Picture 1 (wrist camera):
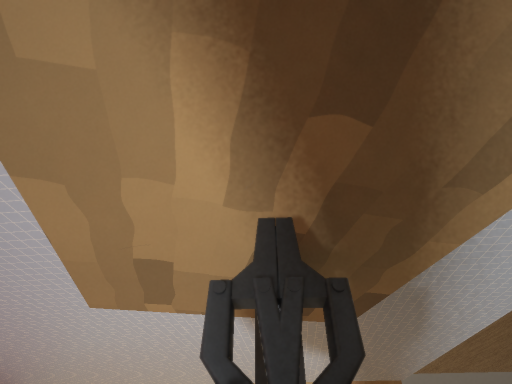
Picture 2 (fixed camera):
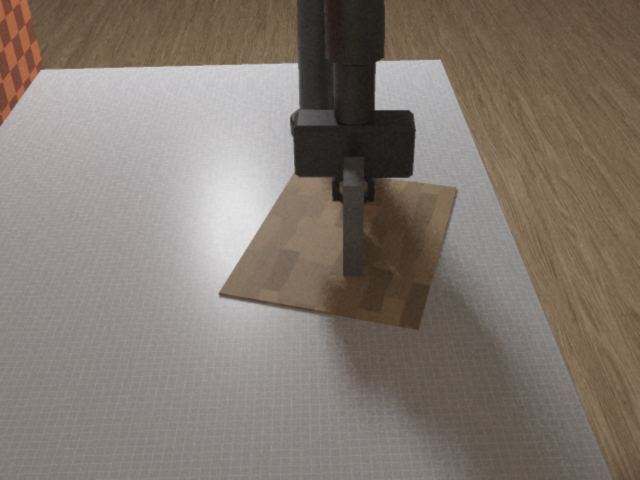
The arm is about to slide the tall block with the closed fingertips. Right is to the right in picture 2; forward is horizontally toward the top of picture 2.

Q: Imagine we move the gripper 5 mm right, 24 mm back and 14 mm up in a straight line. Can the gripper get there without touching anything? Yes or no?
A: No
